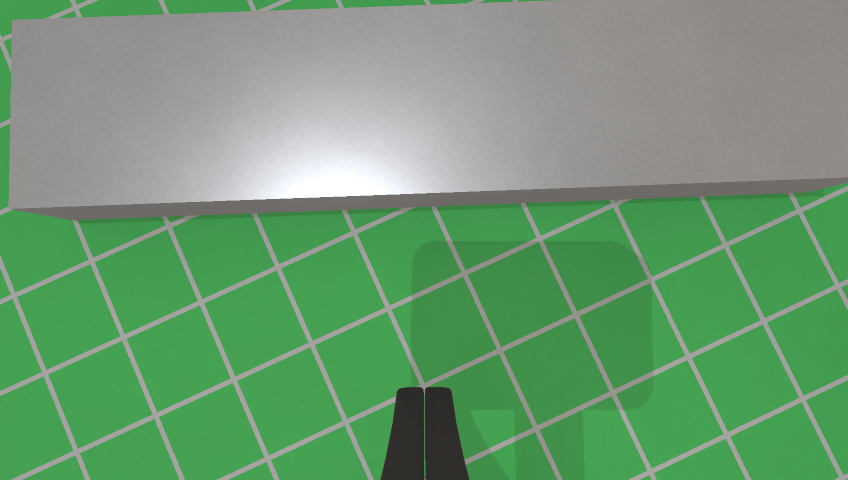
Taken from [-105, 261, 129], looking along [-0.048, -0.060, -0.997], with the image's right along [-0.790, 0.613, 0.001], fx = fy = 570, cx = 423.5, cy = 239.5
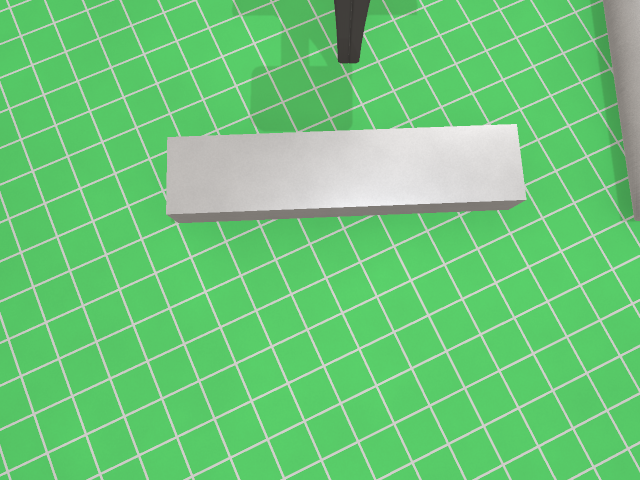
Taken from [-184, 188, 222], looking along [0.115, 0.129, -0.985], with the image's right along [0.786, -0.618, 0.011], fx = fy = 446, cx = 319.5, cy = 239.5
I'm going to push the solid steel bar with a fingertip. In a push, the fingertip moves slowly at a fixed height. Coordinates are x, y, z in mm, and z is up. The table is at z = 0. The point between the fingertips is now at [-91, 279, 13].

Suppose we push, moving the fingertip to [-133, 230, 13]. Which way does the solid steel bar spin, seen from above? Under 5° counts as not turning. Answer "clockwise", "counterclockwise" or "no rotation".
no rotation

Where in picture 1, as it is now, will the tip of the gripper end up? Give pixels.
[441, 80]

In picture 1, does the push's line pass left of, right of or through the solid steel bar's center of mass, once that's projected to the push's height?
Through it
